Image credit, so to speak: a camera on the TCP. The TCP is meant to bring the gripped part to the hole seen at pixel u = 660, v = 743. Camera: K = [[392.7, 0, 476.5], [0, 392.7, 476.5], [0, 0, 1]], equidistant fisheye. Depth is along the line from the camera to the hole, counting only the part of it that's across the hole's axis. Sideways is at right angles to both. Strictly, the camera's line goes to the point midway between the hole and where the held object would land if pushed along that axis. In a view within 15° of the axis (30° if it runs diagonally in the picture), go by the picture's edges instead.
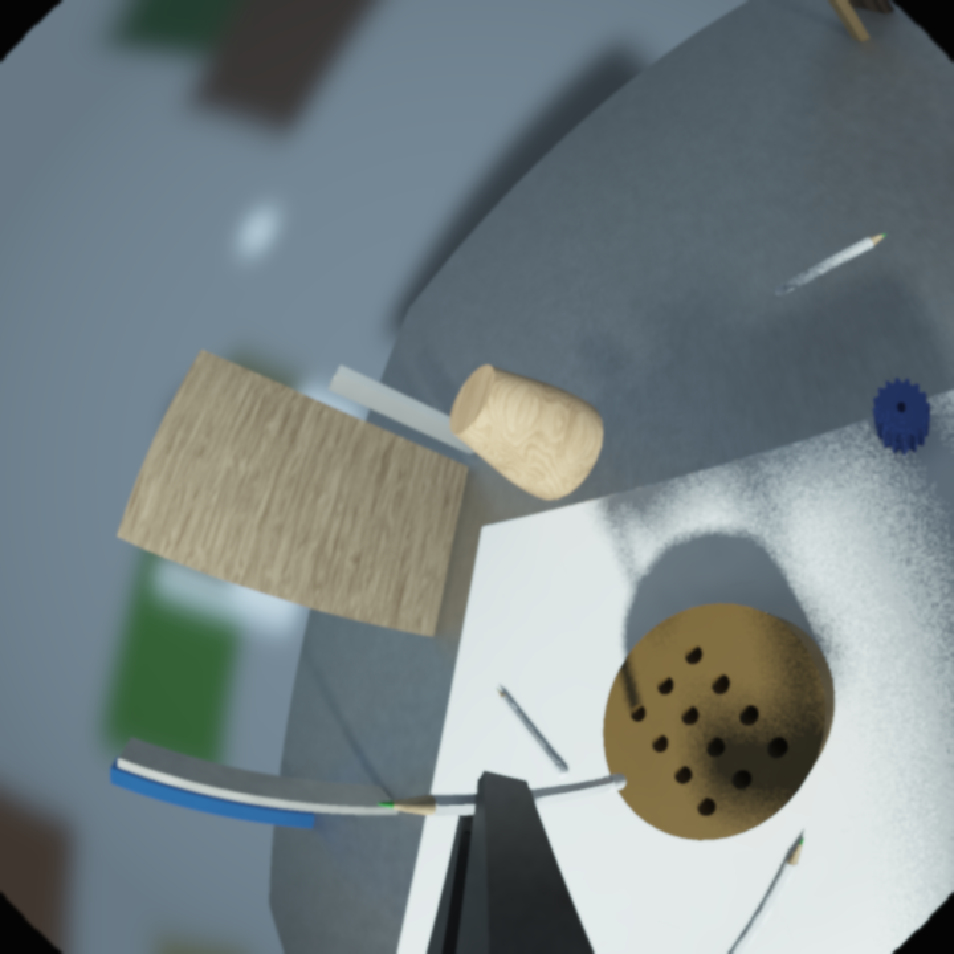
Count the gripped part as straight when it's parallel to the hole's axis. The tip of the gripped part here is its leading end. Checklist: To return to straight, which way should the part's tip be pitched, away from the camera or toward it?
The tip should be pitched 3.9° toward the camera.

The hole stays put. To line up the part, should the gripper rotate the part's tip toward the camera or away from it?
Rotate the tip 3.9° toward the camera.

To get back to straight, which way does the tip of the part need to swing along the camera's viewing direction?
Toward the camera

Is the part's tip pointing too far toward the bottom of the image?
Yes

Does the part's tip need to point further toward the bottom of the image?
No

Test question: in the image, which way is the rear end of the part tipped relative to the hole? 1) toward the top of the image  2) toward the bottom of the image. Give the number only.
1

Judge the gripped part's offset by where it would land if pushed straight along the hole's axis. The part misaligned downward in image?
Yes

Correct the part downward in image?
No
